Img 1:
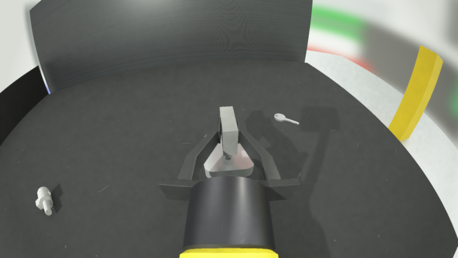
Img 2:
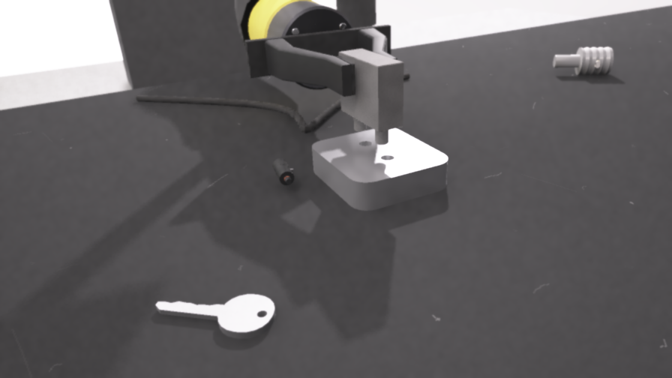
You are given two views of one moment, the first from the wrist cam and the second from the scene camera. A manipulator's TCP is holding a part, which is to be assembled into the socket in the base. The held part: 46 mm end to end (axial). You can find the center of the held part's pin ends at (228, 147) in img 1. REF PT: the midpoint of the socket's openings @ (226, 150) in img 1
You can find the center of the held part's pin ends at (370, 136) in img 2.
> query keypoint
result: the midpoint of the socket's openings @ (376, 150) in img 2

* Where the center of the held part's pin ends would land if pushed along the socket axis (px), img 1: (228, 152)

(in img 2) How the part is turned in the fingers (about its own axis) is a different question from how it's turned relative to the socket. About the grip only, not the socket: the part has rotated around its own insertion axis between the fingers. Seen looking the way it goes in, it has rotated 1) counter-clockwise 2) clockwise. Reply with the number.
1

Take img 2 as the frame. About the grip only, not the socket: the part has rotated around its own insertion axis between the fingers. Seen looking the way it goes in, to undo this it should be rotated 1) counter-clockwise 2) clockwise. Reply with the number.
2
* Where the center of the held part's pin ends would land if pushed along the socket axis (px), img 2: (371, 148)
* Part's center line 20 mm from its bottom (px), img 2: (370, 102)
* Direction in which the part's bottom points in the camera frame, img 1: [0.00, 0.78, 0.63]
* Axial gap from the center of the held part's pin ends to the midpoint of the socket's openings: 7.9 mm
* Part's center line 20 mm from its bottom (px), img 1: (228, 135)
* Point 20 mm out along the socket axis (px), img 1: (226, 138)
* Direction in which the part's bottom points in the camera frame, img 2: [0.05, 0.89, 0.45]
